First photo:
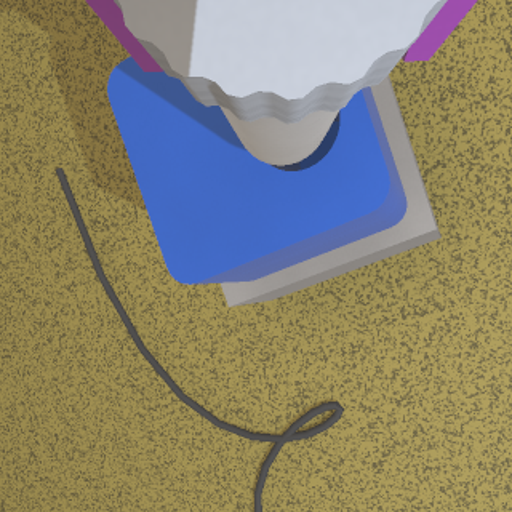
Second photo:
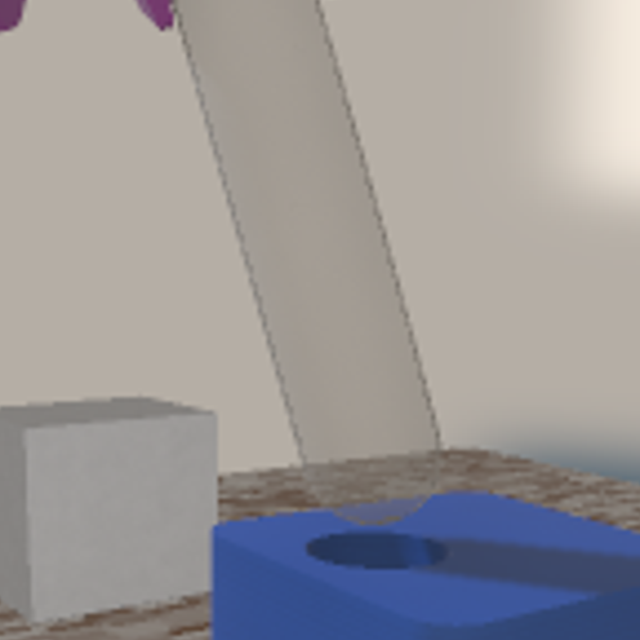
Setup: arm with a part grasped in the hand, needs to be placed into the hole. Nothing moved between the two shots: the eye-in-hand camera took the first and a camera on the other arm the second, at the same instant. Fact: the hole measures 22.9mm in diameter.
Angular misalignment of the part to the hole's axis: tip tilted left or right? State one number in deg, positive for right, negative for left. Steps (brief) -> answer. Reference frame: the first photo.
Tip at (282, 121)
50 mm back along its center line: (281, 78)
If it were straight, that would be at (199, 52)
The difference has a component of 78.1 px right
At about 5.68 px/mm, that's 78.1 / 5.68 = 13.8 mm
Its back end leans asin(13.8 / 50) = 16° that way, so its tip points left
Final answer: -16
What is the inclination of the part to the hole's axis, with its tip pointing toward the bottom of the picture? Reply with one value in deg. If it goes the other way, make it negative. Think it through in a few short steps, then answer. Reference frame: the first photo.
Tip at (282, 121)
50 mm back along its center line: (281, 78)
If it were straight, that would be at (199, 52)
The difference has a component of 31.1 px toward the bottom of the picture
At about 6.45 px/mm, that's 31.1 / 6.45 = 4.8 mm
Its back end leans asin(4.8 / 50) = 6° that way, so its tip points toward the top of the picture
Final answer: -6
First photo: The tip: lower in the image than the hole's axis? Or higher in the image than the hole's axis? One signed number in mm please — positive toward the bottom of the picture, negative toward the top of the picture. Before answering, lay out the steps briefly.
Tip at (282, 121), hole at (294, 124)
Gap along the axis ≈ 4.6 mm
Pushed straight in, it lands at (287, 126)
Its miss has a component of 1.4 px toward the bottom of the picture
Scale that way ≈ 4.18 px/mm
Offset = 1.4 / 4.18 = 0.3 mm
Final answer: +0.3
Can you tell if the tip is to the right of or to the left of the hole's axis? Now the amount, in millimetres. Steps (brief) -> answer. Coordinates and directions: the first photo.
Tip at (282, 121), hole at (294, 124)
Gap along the axis ≈ 4.6 mm
Pushed straight in, it lands at (287, 126)
Its miss has a component of 7.8 px left
Scale that way ≈ 3.85 px/mm
Offset = 7.8 / 3.85 = 2.0 mm
Final answer: 2.0 mm left
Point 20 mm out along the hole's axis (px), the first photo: (271, 103)
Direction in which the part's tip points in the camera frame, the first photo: [0.09, -0.27, 0.96]
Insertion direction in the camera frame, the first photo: [0.36, -0.16, 0.92]
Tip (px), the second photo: (390, 519)
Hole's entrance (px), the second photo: (377, 549)
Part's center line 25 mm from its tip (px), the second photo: (348, 367)
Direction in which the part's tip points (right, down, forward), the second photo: [0.26, 0.94, 0.21]
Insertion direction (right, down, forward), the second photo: [-0.03, 0.97, 0.24]
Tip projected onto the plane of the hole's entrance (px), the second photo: (389, 548)
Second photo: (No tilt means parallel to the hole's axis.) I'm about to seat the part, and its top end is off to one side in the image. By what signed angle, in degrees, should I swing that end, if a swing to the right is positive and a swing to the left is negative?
17°
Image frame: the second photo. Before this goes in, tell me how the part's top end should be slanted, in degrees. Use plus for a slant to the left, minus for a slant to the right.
-17°
